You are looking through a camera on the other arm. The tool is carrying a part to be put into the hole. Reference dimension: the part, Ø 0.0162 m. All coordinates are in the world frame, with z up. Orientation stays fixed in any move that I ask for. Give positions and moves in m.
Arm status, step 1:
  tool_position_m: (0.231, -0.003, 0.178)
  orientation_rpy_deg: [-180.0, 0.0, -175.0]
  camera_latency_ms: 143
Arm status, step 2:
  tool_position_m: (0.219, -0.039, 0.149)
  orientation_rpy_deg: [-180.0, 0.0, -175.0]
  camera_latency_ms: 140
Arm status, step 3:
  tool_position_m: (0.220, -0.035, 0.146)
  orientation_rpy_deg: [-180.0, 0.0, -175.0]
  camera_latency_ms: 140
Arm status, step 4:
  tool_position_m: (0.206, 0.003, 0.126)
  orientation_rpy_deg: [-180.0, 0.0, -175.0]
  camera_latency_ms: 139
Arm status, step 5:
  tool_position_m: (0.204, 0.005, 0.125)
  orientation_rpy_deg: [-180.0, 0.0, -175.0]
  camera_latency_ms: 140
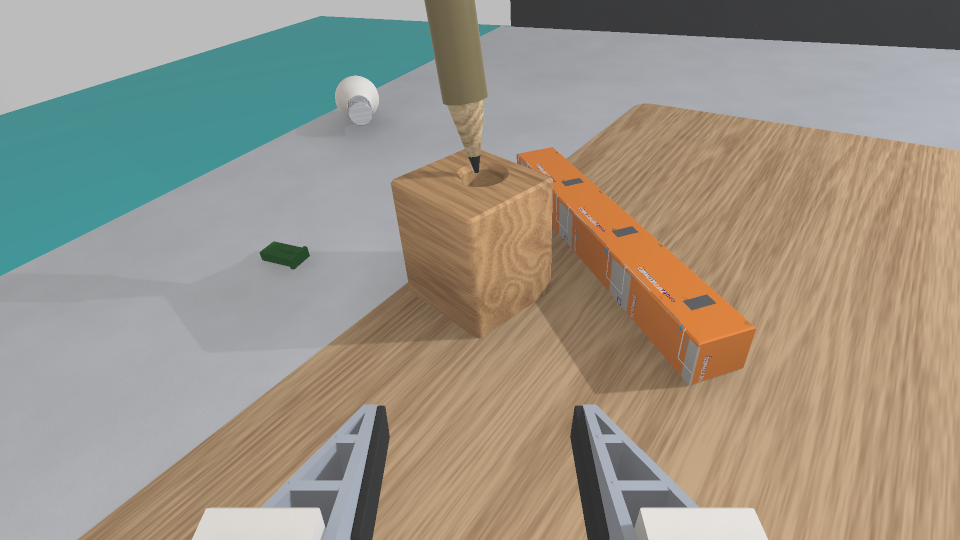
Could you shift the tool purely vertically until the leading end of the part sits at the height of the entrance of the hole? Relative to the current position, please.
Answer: (0.000, 0.000, -0.001)

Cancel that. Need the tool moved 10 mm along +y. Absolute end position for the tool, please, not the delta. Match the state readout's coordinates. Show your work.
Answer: Now at (0.204, 0.005, 0.125)
Move by (0.000, 0.010, 0.000)
x: 0.204 + 0.000 = 0.204
y: 0.005 + 0.010 = 0.015
z: 0.125 + 0.000 = 0.125
So: (0.204, 0.015, 0.125)

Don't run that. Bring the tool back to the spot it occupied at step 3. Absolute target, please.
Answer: (0.220, -0.035, 0.146)

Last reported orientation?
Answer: [-180.0, 0.0, -175.0]
